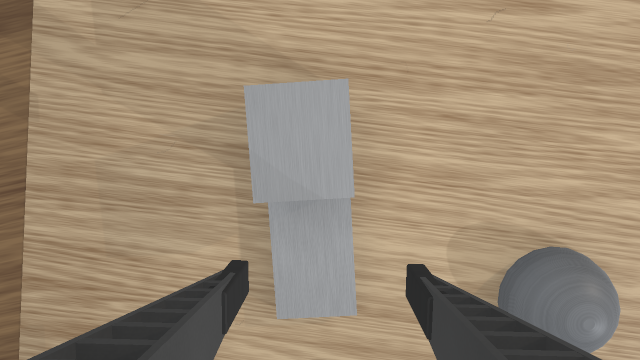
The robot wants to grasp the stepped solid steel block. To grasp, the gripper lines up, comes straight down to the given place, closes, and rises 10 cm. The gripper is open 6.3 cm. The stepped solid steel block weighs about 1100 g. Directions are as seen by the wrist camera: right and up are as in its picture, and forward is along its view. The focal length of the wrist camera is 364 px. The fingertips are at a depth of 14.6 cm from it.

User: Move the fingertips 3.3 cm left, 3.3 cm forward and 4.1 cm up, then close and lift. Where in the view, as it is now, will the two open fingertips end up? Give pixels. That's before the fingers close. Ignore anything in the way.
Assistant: [196, 175] and [323, 177]

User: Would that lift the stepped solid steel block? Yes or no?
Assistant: No
